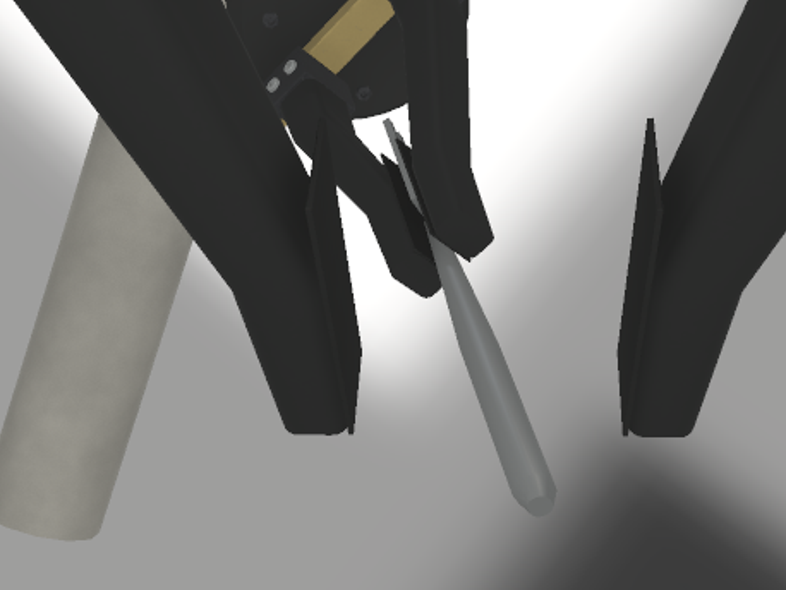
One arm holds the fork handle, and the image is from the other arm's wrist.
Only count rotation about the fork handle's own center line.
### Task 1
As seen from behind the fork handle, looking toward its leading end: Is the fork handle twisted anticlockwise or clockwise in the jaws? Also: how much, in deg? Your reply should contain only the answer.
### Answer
anticlockwise, 15°
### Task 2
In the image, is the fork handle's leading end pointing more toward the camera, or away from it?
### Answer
toward
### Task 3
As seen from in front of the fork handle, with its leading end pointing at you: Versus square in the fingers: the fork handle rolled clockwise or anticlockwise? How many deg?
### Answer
clockwise, 15°
